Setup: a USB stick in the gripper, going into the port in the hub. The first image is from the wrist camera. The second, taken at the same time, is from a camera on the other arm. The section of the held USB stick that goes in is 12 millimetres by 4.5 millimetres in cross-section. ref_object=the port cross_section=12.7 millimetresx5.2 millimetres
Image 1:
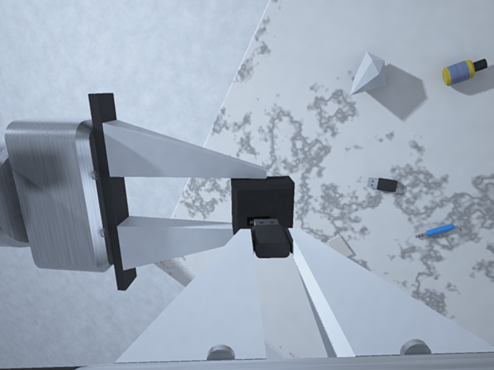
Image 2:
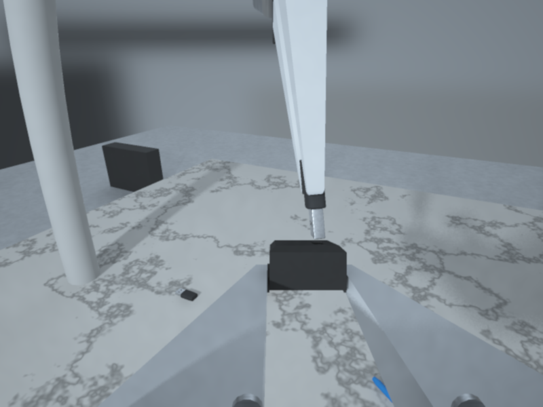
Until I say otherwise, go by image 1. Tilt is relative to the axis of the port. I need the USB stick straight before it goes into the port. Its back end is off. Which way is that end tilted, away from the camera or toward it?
Toward the camera.
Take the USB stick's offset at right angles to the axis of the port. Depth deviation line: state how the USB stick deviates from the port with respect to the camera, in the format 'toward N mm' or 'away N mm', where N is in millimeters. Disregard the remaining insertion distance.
away 1.3 mm
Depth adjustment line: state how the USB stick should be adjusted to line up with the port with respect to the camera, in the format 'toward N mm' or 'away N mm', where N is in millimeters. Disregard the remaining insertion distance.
toward 1.3 mm
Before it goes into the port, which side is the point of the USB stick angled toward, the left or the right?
It's angled toward the right.
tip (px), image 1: (265, 223)
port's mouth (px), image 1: (258, 221)
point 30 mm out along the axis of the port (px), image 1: (268, 249)
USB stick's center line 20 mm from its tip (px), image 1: (269, 237)
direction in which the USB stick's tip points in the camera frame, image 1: [-0.03, -0.21, 0.98]
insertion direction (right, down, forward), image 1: [-0.10, -0.30, 0.95]
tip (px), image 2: (317, 236)
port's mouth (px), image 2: (318, 243)
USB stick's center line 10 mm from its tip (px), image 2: (315, 212)
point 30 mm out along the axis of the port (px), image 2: (317, 168)
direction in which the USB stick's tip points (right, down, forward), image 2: [0.09, 0.99, 0.04]
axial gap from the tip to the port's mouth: 2.3 mm
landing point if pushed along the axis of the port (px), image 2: (317, 242)
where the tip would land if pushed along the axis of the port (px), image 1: (265, 221)
